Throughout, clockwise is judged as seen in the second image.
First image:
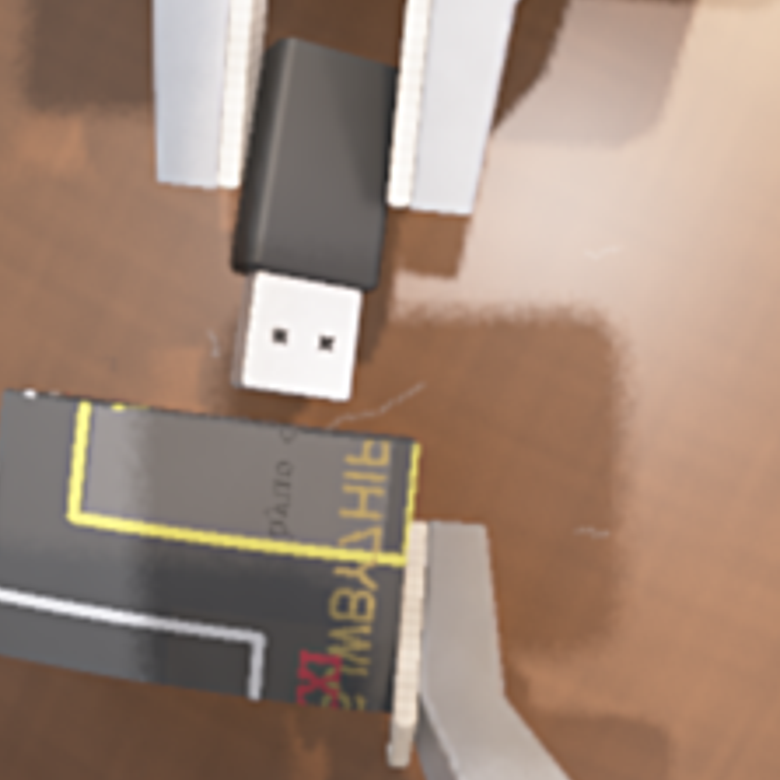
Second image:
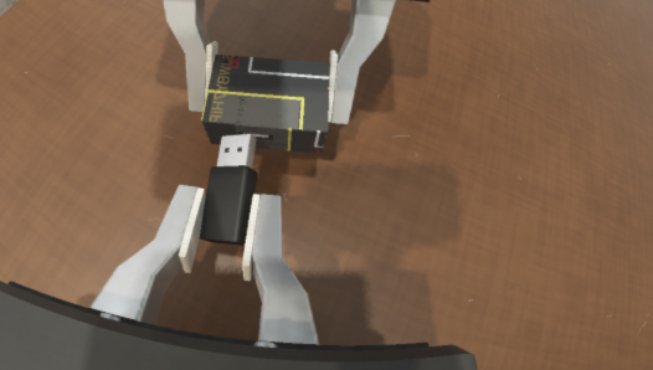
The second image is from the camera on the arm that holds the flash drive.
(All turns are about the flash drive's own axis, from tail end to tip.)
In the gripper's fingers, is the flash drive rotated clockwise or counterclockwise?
Counterclockwise

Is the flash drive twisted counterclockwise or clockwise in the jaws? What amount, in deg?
Counterclockwise, 26°
